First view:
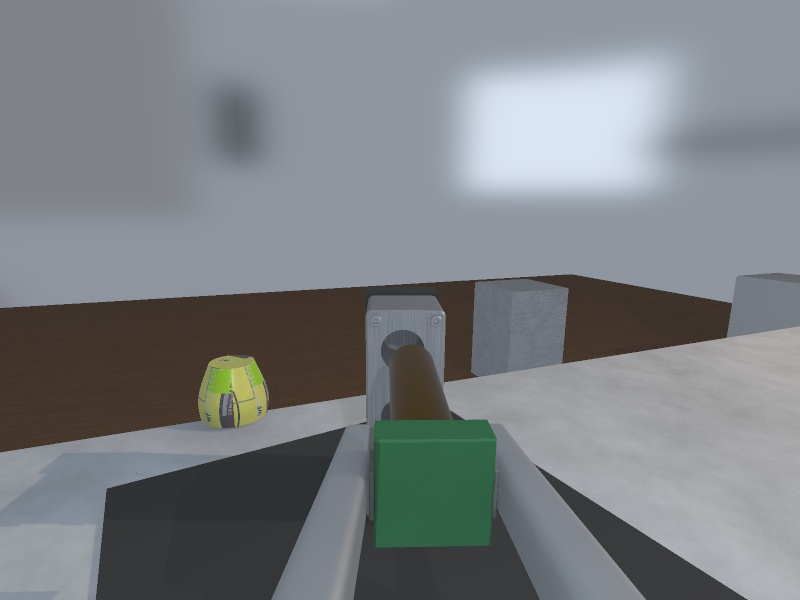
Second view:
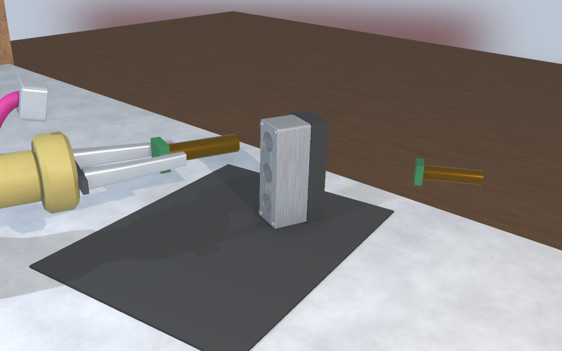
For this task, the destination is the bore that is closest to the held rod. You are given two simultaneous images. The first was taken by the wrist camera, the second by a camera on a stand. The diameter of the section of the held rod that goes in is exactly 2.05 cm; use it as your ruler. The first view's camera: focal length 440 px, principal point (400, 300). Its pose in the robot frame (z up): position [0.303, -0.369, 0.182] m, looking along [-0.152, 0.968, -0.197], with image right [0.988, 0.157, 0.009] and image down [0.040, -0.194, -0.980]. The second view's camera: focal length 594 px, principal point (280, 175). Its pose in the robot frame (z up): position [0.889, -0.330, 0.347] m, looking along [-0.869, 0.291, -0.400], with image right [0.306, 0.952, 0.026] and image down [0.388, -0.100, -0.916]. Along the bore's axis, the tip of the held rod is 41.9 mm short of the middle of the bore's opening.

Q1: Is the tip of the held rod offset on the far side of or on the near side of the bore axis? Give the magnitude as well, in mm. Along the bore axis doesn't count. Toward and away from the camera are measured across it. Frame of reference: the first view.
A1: near side, 6 mm
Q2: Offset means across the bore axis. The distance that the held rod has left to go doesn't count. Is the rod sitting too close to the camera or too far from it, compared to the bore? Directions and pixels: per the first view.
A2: Too close
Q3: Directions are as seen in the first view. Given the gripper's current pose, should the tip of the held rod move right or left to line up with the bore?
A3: left
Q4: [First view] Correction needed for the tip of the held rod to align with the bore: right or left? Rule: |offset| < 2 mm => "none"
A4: left
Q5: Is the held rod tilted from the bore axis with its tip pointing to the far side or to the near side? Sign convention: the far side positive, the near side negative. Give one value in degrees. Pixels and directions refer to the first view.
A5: 0
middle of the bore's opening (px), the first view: (402, 351)
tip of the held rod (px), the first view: (411, 366)
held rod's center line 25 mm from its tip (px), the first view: (415, 387)
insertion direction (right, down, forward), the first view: [-0.03, -0.20, 0.98]
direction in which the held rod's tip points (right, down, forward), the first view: [-0.03, -0.20, 0.98]
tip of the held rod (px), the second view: (235, 142)
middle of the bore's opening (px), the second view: (267, 142)
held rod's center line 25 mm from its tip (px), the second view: (215, 146)
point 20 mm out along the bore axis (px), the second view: (252, 144)
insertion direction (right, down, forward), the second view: [0.88, -0.17, 0.45]
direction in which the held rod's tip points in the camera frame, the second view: [0.88, -0.17, 0.45]
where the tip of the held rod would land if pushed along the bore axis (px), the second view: (268, 137)
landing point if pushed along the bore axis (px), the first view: (406, 339)
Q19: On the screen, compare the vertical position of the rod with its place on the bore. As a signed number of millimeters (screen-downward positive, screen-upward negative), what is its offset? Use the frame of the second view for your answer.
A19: -5 mm
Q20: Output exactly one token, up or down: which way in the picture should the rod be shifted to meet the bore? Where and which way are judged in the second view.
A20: down
